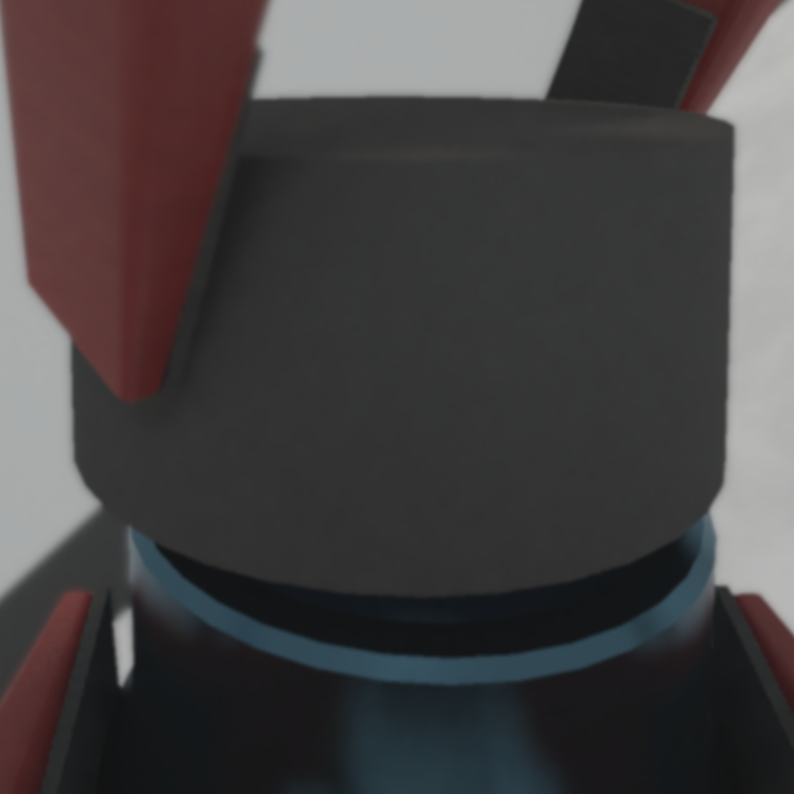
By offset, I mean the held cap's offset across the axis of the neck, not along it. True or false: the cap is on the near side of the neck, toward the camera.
True

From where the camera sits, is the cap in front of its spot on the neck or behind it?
in front

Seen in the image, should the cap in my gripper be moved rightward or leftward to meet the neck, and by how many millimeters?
Rightward, 2.2 mm

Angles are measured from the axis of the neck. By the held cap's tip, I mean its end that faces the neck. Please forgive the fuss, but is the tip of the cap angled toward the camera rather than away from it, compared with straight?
Yes

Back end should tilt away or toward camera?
toward
